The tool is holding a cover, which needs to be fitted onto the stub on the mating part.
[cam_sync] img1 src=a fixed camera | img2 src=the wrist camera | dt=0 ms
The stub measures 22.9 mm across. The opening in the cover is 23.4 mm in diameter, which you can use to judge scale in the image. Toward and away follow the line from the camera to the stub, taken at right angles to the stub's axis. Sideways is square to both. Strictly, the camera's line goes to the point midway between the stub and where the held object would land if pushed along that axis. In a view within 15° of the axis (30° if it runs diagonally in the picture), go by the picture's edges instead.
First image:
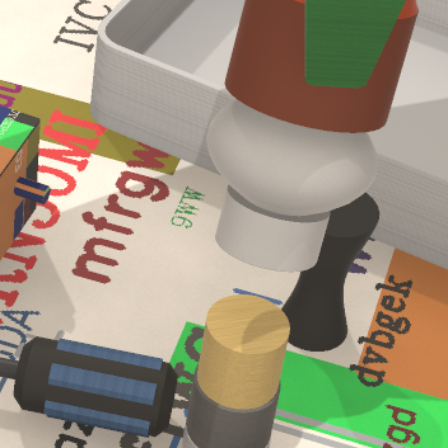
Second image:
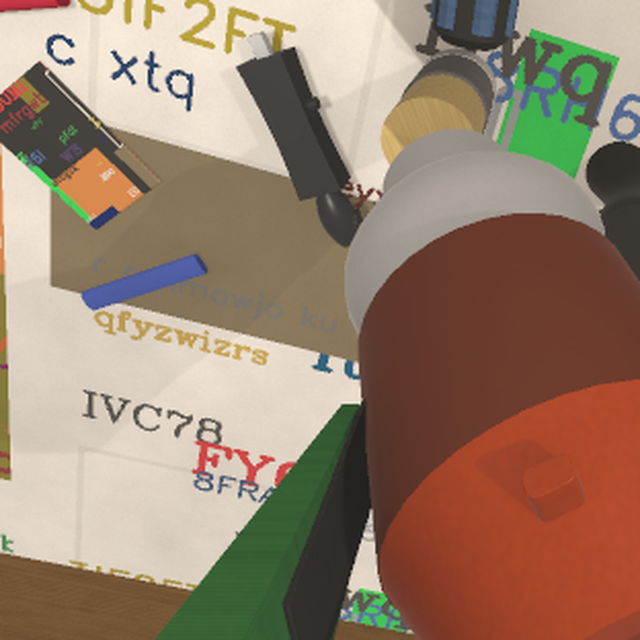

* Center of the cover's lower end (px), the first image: [265, 248]
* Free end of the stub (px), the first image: [248, 323]
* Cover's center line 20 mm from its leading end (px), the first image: [283, 181]
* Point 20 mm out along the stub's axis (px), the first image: [258, 271]
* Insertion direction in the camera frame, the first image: [-0.05, 0.75, 0.66]
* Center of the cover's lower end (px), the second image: [450, 188]
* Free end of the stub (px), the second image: [428, 143]
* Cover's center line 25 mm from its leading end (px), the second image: [477, 259]
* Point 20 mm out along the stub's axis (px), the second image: [411, 176]
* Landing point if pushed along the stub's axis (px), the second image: [463, 152]
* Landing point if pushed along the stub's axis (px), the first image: [255, 303]

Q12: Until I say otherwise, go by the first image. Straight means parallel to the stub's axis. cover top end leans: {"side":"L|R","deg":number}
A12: {"side":"R","deg":4}

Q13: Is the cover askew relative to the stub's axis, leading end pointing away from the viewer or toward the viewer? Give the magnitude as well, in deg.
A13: 20 degrees toward

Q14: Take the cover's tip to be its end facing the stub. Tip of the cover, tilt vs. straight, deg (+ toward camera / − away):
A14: 20°

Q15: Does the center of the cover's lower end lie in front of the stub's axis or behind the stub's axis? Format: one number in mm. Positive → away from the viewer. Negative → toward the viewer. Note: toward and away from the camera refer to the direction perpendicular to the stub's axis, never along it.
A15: +8.5

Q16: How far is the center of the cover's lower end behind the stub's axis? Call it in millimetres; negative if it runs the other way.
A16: +8.5
